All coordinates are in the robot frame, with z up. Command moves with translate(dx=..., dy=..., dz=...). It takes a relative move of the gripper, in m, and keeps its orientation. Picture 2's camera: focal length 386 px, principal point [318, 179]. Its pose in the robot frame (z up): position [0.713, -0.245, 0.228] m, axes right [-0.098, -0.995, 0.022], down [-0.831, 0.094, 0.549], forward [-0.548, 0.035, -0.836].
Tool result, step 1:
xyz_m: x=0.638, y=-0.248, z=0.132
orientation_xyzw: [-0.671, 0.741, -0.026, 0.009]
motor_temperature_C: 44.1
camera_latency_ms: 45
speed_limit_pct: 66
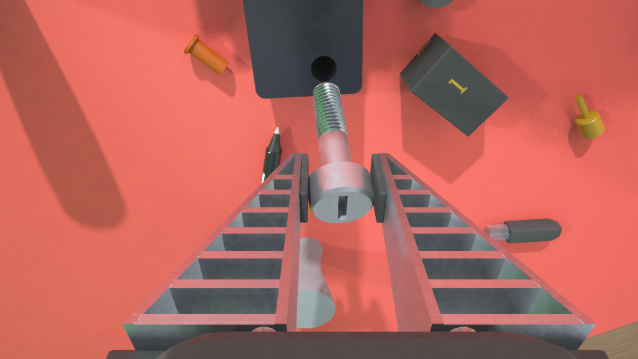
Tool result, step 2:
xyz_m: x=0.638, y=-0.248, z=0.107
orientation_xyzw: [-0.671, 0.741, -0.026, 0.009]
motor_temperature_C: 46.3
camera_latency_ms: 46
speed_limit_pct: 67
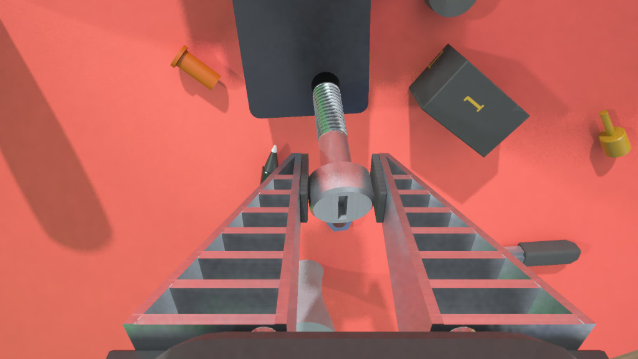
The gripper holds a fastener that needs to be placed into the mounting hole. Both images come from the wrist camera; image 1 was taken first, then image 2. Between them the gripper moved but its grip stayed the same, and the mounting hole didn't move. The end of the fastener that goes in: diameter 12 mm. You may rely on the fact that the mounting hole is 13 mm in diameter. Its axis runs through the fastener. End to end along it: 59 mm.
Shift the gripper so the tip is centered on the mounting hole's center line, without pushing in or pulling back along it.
translate(dx=0.000, dy=0.000, dz=0.000)
